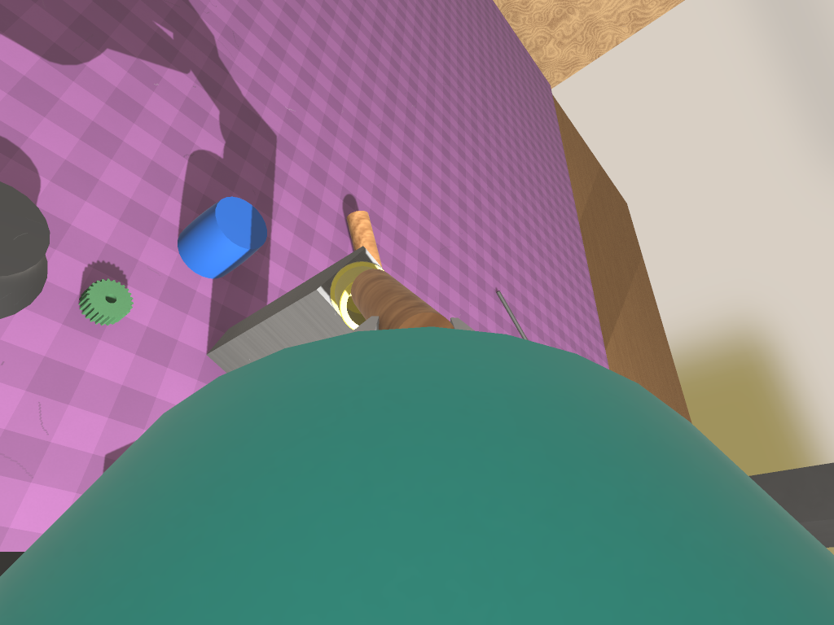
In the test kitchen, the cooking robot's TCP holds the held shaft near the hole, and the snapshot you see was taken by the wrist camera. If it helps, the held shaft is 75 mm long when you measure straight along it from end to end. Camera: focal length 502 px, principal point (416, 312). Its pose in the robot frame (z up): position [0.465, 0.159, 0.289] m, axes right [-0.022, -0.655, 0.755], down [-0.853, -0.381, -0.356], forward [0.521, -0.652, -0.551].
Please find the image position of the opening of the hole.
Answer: (369, 305)

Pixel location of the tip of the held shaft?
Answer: (373, 291)

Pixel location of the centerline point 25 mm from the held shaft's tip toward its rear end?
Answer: (386, 304)

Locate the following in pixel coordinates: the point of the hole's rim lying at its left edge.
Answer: (346, 307)

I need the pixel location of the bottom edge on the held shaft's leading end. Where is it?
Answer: (374, 313)

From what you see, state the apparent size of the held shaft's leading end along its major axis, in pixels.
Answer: 46 px

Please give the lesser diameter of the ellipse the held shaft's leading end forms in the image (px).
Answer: 44 px

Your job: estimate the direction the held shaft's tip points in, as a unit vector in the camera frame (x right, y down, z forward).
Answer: [-0.28, -0.25, 0.93]

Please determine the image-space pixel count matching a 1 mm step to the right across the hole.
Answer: 2.3

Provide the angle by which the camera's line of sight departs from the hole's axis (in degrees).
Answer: 18°

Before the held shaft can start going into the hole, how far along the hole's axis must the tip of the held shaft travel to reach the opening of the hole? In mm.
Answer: 3.6 mm

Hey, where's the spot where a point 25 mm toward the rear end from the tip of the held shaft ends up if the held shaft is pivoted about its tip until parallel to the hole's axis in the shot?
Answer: (384, 306)

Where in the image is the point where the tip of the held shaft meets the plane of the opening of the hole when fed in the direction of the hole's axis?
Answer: (372, 289)

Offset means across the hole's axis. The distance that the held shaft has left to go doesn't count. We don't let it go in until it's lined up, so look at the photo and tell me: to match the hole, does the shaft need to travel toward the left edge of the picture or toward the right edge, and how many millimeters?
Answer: Toward the left edge, 1.4 mm

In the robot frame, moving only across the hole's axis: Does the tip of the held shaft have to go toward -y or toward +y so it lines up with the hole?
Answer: -y

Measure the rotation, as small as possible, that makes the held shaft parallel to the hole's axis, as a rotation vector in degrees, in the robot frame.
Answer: [-1, -2, 0]

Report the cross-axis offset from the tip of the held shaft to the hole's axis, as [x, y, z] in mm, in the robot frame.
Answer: [-5.1, -2.9, -4.5]

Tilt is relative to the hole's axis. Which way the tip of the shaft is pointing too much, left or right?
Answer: It points too much to the left.

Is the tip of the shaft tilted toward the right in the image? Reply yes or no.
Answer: no

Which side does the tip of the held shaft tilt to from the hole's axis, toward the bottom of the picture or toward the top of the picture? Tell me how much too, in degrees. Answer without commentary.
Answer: Down, 1°

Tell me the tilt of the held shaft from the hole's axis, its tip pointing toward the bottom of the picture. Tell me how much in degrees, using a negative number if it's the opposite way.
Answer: +1

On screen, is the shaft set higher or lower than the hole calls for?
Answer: higher
